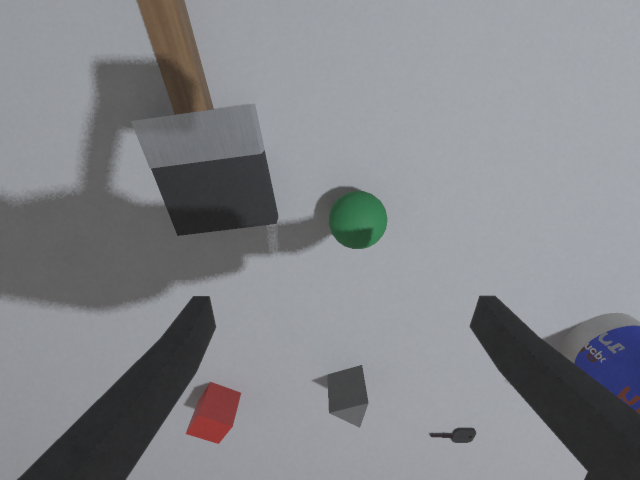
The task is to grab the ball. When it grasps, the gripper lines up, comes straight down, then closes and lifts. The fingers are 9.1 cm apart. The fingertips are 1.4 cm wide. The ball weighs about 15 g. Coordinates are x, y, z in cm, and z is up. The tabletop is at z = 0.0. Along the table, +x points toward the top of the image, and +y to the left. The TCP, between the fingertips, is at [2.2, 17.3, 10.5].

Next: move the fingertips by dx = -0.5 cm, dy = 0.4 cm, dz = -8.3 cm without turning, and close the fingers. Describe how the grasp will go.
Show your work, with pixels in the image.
Open fingertips: [252, 225] and [399, 226]
Their height above the table: 2.2 cm
Way in: clear.
The fingers overlap it by 1.4 cm from their tips.
Width at the pads: 3.4 cm
Once gripped, the pads press on it about 10° from head-on.
Weight: about 15 g
Center of mass: [357, 220], 0.2 cm horizontally from the middle of where it's gripped
The pads can hold that.
Answer: It's held firmly, and lifts cleanly.

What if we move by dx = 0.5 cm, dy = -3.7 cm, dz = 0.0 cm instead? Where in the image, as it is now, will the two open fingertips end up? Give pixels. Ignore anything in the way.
[320, 299] and [585, 299]

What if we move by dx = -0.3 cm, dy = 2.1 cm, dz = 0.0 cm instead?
[154, 320] and [412, 319]

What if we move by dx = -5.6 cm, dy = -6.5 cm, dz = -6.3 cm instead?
[362, 311] and [504, 311]
